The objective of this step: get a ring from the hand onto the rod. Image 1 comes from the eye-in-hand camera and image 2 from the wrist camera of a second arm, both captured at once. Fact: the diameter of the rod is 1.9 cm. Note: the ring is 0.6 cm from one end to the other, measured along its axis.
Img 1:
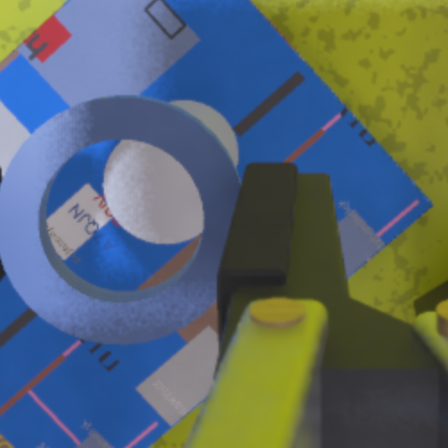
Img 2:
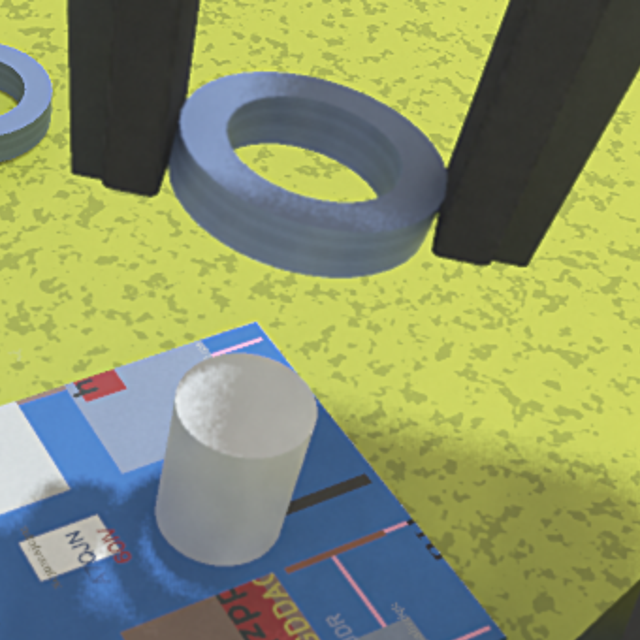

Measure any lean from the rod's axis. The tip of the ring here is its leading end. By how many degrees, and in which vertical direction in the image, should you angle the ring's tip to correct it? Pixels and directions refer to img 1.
6° up
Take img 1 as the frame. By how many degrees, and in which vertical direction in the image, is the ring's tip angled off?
6° down
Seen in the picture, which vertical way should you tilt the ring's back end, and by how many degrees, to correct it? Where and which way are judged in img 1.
Down, 6°
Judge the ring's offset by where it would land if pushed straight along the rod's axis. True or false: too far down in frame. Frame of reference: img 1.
False
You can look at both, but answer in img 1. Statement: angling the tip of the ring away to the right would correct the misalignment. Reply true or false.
true
